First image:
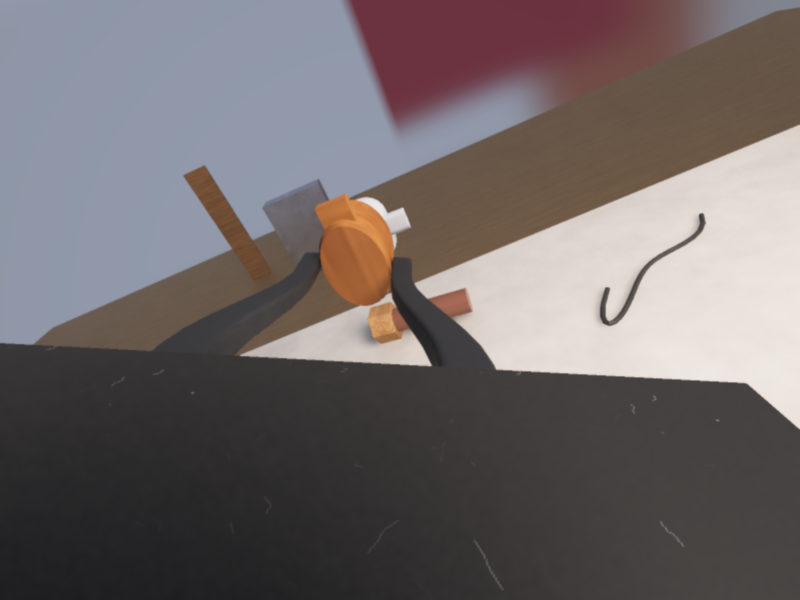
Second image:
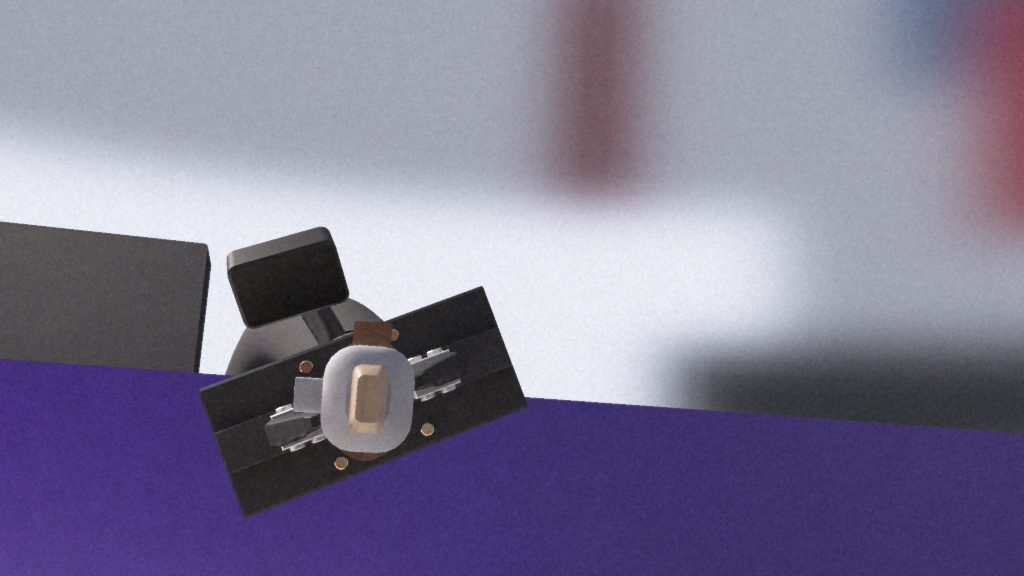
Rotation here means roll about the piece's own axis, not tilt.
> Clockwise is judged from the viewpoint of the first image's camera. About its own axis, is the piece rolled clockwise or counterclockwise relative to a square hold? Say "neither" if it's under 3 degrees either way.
Counterclockwise
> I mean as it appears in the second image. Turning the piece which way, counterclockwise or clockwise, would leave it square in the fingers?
Counterclockwise
